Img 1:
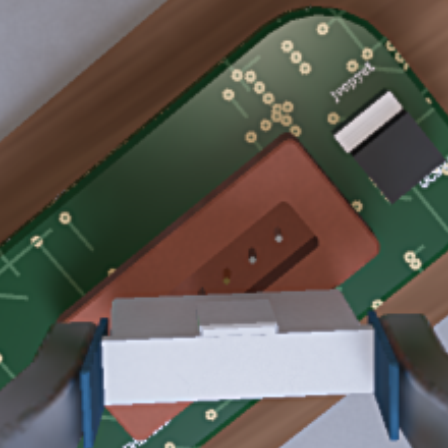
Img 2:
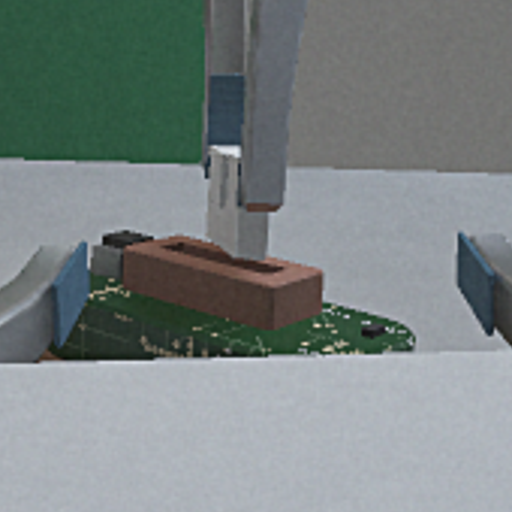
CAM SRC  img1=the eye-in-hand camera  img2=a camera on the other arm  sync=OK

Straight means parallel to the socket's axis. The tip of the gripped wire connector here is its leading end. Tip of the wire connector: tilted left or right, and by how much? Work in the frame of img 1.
Left by 4°
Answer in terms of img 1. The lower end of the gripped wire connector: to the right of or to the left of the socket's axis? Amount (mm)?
Right, 1.8 mm
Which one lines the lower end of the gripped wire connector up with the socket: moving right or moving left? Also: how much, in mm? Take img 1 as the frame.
Left, 1.8 mm
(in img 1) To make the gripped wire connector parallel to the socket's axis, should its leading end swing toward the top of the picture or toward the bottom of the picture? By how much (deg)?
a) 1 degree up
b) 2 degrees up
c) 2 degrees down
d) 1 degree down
c
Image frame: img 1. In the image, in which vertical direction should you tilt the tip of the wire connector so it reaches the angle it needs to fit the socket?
Down
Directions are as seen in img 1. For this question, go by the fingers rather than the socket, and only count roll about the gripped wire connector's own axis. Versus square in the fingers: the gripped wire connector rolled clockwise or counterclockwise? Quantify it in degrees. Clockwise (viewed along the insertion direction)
0 degrees
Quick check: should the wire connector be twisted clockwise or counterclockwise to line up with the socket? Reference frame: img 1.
counterclockwise
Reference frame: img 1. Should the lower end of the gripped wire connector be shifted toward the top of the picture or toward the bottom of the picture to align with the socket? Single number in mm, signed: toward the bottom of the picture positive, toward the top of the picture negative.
-2.8
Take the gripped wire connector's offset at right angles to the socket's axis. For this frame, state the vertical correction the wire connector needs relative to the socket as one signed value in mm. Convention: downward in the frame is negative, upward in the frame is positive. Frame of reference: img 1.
+2.8 mm
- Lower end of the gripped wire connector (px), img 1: (227, 319)
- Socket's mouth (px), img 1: (213, 294)
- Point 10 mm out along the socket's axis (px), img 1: (211, 312)
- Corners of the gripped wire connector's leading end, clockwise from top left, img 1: (111, 298), (341, 288), (341, 340), (113, 351)
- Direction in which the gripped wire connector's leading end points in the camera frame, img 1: [-0.08, -0.23, 0.97]
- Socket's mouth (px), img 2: (222, 257)
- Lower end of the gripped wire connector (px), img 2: (234, 247)
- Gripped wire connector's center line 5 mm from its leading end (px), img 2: (236, 223)
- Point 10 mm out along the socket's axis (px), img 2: (224, 209)
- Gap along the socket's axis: 1.7 mm
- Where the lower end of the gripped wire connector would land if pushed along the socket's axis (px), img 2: (234, 255)
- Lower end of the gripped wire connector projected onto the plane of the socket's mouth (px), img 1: (227, 316)
